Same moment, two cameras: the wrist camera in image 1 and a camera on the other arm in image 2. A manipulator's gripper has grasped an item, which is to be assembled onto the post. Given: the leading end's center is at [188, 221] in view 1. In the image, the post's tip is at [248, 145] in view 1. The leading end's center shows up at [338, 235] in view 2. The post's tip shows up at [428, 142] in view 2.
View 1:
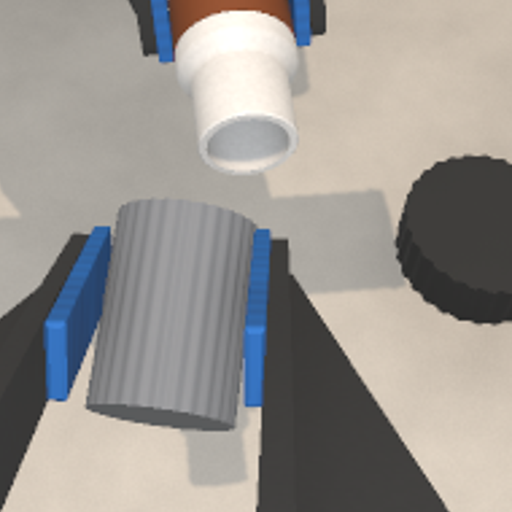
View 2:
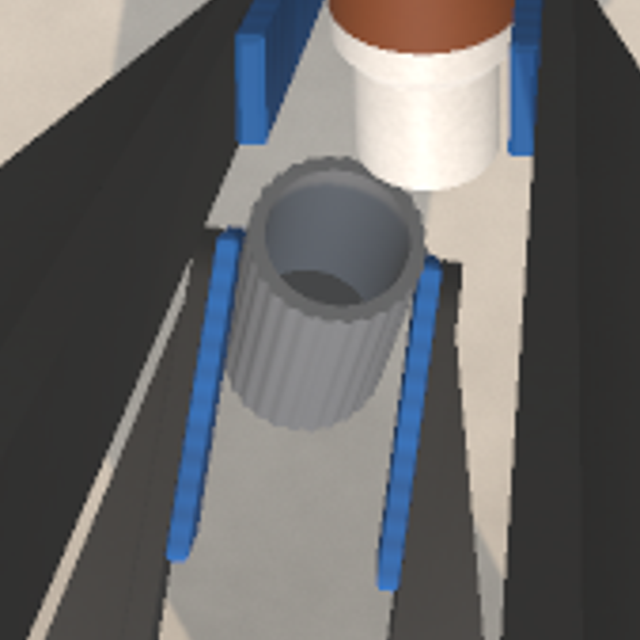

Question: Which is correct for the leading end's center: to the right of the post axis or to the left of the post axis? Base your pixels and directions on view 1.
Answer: Left
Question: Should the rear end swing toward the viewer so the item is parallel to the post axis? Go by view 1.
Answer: Yes
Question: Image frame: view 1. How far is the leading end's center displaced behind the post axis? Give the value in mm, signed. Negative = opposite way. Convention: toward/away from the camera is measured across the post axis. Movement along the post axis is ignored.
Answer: -1
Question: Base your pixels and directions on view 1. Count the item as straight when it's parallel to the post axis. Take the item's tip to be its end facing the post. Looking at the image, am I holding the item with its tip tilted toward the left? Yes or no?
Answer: No
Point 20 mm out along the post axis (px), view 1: [265, 266]
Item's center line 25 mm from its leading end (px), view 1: [160, 411]
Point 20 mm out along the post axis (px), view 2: [430, 292]
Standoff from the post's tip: 12 mm
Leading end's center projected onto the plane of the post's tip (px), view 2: [333, 143]
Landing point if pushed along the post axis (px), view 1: [181, 150]
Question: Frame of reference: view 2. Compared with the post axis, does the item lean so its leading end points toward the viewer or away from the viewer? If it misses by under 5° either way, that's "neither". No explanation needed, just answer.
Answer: Toward
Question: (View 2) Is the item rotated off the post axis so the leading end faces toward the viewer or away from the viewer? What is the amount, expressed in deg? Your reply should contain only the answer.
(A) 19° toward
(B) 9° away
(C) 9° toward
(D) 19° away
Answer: A
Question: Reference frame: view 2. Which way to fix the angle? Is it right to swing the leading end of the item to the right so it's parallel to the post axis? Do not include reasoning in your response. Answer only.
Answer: No
